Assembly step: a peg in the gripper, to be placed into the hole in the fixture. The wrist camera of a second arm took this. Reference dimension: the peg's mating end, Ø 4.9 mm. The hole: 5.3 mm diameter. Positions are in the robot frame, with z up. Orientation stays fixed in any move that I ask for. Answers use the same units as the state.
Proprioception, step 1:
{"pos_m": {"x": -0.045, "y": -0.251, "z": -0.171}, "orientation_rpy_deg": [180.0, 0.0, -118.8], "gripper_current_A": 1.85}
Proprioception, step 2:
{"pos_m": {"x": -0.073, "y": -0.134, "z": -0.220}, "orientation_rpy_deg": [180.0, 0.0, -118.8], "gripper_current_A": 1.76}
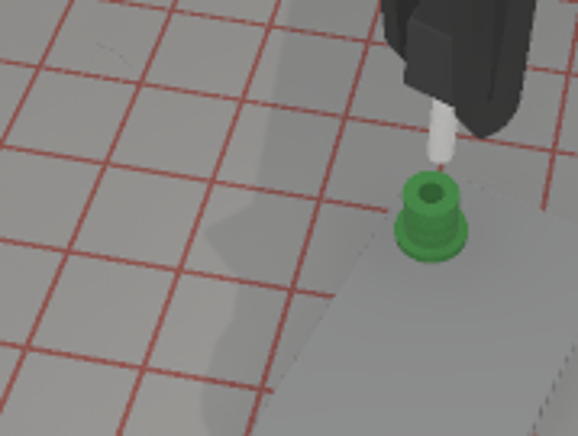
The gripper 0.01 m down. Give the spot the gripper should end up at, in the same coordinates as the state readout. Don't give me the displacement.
{"x": -0.073, "y": -0.134, "z": -0.230}
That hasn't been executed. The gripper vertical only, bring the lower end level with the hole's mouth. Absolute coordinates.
{"x": -0.073, "y": -0.134, "z": -0.231}
